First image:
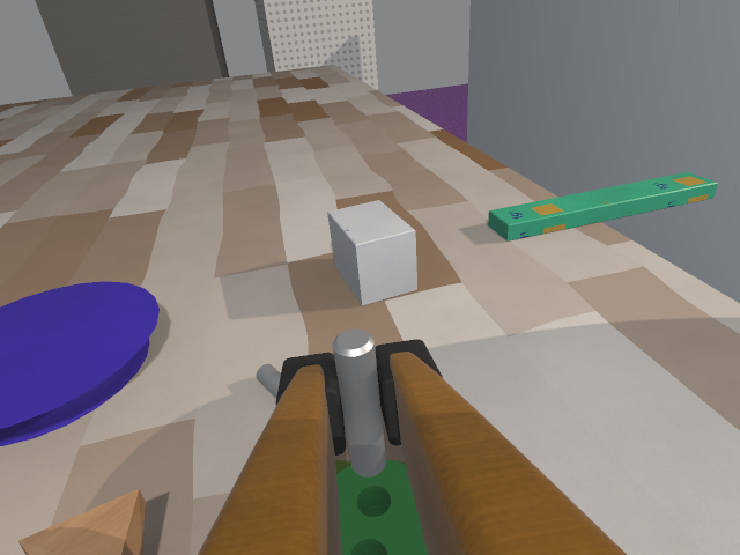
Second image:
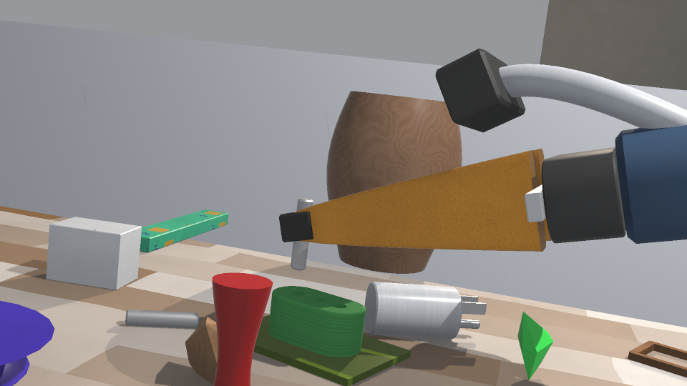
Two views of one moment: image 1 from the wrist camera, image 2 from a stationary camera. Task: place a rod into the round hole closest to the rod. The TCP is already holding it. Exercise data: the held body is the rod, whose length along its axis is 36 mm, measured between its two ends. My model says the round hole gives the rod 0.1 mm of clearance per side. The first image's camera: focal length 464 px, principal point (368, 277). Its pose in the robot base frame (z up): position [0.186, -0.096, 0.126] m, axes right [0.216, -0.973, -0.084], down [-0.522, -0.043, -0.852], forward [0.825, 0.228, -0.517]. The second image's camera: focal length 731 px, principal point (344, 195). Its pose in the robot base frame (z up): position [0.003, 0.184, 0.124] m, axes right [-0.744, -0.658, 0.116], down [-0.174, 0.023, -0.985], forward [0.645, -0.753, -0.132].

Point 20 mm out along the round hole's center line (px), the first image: (366, 443)
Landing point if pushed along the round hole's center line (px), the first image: (373, 497)
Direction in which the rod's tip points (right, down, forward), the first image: [0.08, 0.85, 0.52]
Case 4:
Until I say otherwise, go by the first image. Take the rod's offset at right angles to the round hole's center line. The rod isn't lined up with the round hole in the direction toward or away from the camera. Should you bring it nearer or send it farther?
Nearer
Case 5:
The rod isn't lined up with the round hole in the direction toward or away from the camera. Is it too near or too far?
Too far
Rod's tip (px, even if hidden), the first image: (369, 464)
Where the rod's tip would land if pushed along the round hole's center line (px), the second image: (295, 292)
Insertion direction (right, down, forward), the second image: [-0.12, 0.98, 0.13]
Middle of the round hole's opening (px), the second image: (296, 292)
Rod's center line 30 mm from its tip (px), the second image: (304, 209)
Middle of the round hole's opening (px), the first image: (373, 500)
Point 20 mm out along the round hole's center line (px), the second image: (301, 253)
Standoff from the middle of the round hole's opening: 0.0122 m
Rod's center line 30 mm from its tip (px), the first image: (355, 361)
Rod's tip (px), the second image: (298, 268)
